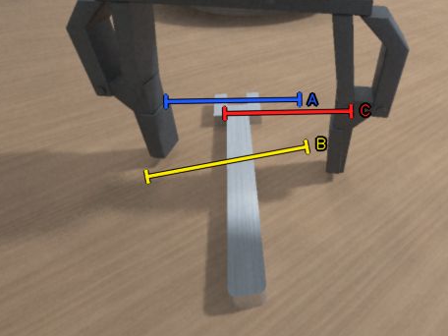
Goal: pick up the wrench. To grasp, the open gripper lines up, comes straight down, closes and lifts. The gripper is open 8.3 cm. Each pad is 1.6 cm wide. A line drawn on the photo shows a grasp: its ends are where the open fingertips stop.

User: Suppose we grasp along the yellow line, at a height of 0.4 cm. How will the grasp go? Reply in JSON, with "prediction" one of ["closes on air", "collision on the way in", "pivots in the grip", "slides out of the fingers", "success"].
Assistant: {"prediction": "success"}
